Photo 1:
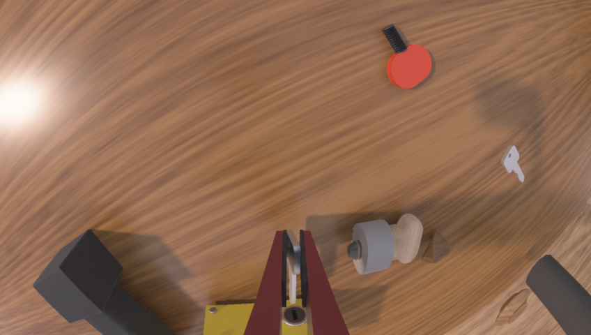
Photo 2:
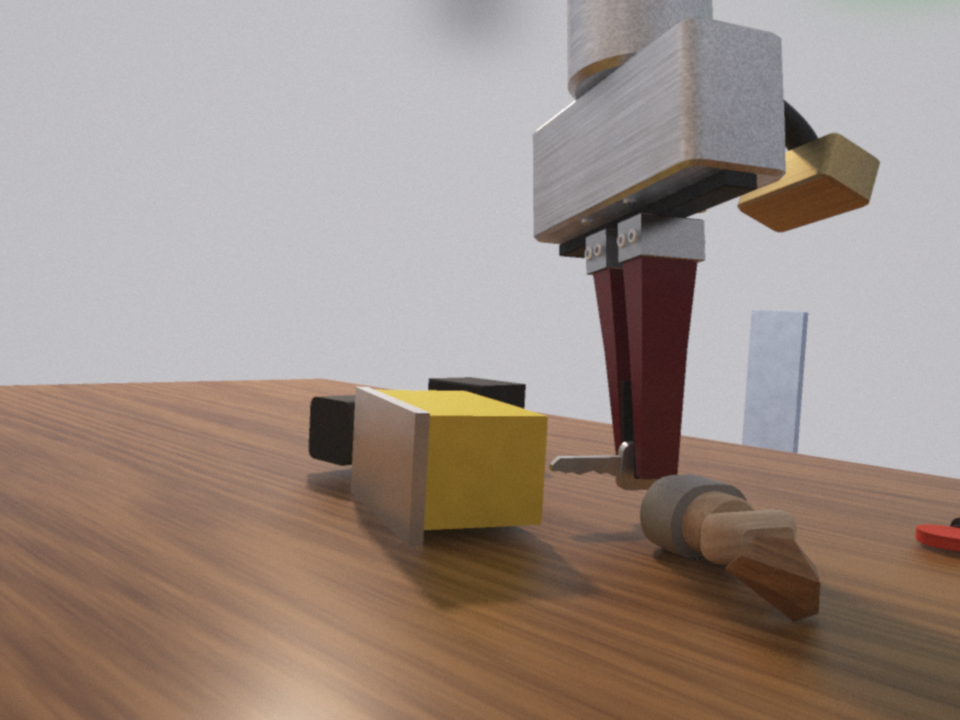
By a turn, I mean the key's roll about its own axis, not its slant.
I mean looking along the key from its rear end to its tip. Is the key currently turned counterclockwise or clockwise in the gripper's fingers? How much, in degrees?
counterclockwise, 14.5°
